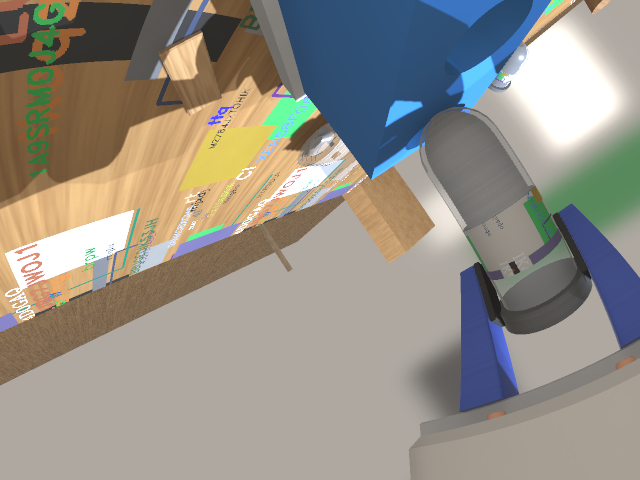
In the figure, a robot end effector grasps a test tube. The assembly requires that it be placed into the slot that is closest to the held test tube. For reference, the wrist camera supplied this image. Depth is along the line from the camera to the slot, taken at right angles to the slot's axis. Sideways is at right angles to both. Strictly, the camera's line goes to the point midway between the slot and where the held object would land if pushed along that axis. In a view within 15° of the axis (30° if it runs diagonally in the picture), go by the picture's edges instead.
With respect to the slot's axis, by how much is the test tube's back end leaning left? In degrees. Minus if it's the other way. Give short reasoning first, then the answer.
Leading end at [437, 116]
50 mm back along its center line: [519, 244]
If it were straight, that would be at [522, 240]
The difference has a component of 4.9 px left
At about 2.93 px/mm, that's 4.9 / 2.93 = 1.7 mm
Its back end leans asin(1.7 / 50) = 2° that way, so its leading end points right
Answer: 2
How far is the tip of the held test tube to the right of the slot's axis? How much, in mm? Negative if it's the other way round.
3.0
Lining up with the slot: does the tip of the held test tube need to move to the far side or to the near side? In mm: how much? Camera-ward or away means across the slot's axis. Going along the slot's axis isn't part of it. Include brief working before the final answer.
Leading end at [437, 116], slot at [435, 127]
Gap along the axis ≈ 0.3 mm
Pushed straight in, it lands at [436, 115]
Its miss has a component of 8.5 px to the near side
Scale that way ≈ 0.53 px/mm
Offset = 8.5 / 0.53 = 16.0 mm
Answer: Far side, 16.0 mm
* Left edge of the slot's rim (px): [406, 149]
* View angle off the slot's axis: 80°
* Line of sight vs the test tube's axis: 77°
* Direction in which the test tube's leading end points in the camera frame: [-0.52, -0.85, 0.12]
